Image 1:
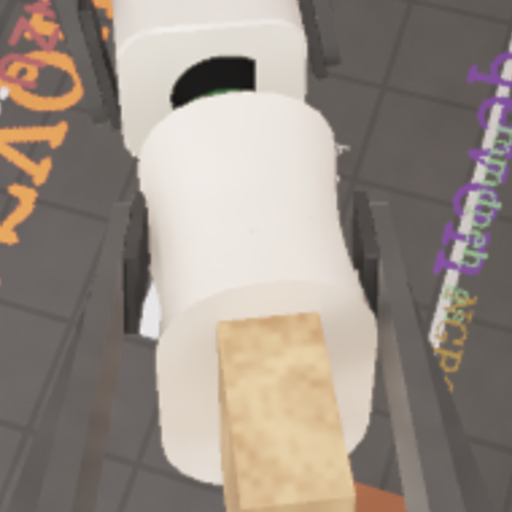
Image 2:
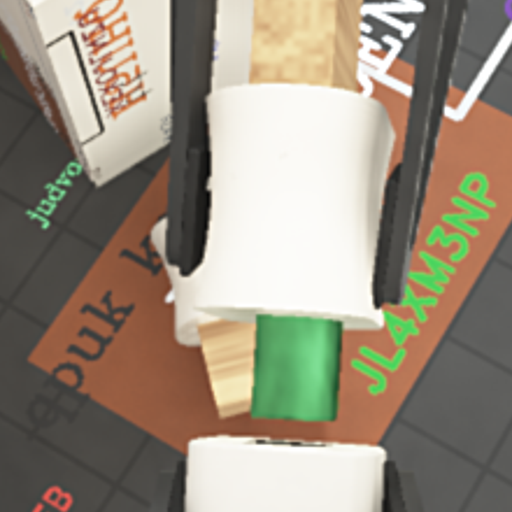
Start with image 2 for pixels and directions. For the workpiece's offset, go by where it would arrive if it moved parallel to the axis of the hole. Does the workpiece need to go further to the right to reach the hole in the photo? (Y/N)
N

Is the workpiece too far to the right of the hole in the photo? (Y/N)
Y

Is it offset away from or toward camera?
Away

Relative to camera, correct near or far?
Near
